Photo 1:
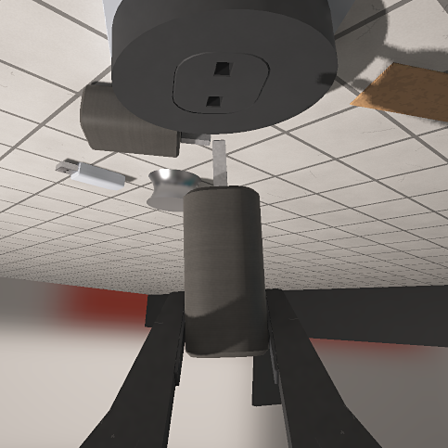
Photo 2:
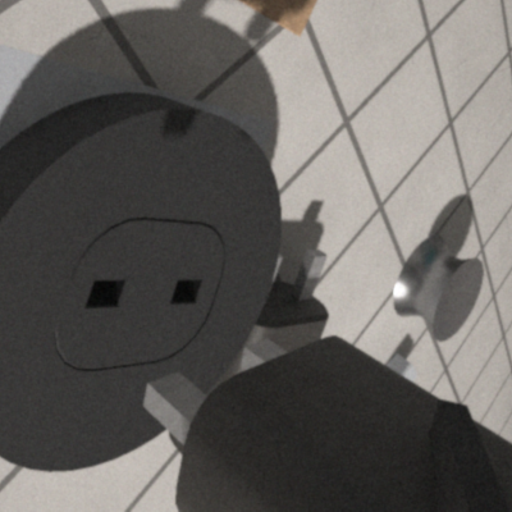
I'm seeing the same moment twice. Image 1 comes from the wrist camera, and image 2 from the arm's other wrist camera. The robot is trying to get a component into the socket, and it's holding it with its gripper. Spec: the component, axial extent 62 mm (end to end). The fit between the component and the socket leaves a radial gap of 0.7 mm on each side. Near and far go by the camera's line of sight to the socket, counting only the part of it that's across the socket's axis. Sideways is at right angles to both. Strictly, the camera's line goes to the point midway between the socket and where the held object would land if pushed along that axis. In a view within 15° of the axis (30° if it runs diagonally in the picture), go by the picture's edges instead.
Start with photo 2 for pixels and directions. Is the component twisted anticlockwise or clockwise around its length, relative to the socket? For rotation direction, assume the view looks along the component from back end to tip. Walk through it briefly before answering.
Across its tip, its midline runs from (207,377) to (211,357)
Matched to the socket, that would run from (205,378) to (212,356)
So it's rolled about 11° anticlockwise
Final answer: anticlockwise
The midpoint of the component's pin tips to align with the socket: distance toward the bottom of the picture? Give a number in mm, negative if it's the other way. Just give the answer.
-4.5
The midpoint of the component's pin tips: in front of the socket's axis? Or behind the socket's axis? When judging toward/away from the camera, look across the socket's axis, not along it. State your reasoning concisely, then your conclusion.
Photo 2: tip at (209,367), socket at (150,292)
Photo 1: tip at (220,156), socket at (219,86)
Let g be the gap along the axis, d the offset away from photo 2's camera, and s the offset downward in photo 2
s ≈ 4.5 mm
In photo 2 it looks 17.3 mm out along the axis: 0.69 g + 0.73 d - 0.02 s = 17.3
In photo 1 it looks -1.1 mm across the axis (right is positive): -0.62 d - 0.78 s = -1.1
Solving: g = 29.3 mm, d = -3.9 mm
Final answer: in front
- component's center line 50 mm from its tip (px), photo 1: (226,310)
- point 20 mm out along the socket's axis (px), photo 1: (222,137)
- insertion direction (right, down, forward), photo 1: [-0.05, -0.97, 0.26]
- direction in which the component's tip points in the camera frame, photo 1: [-0.03, -0.97, 0.25]
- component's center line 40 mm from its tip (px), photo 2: (380,504)
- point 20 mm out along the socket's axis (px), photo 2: (204,331)
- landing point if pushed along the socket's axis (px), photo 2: (125,302)
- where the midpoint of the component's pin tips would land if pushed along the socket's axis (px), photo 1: (215,78)
